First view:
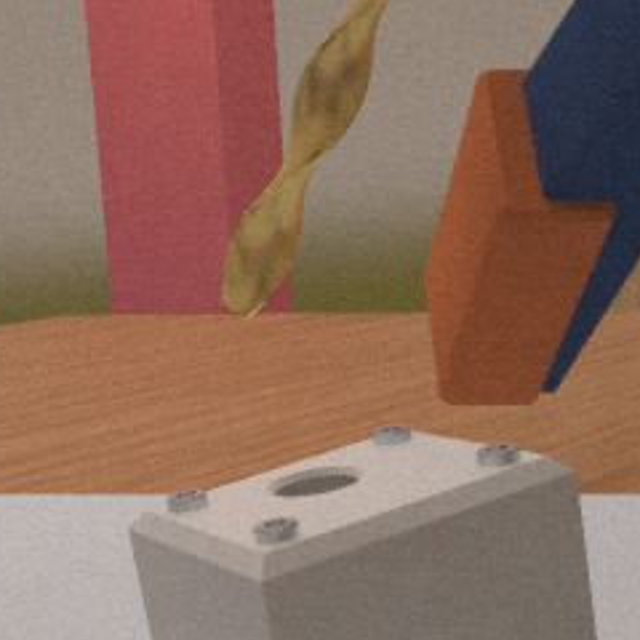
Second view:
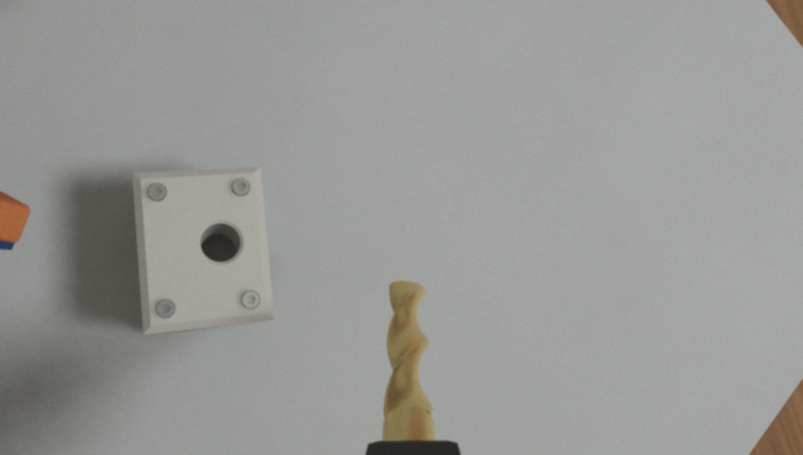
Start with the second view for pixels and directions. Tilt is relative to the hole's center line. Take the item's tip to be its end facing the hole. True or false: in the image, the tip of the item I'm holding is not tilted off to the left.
True
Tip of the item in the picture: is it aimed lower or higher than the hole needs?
higher
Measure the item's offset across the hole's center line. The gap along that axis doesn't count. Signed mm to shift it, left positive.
43 mm
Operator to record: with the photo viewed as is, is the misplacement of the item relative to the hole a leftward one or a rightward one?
Rightward
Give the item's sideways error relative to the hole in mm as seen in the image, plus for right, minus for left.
+43 mm
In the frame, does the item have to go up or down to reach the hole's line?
It has to go up in the frame.
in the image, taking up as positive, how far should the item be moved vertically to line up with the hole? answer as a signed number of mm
+11 mm
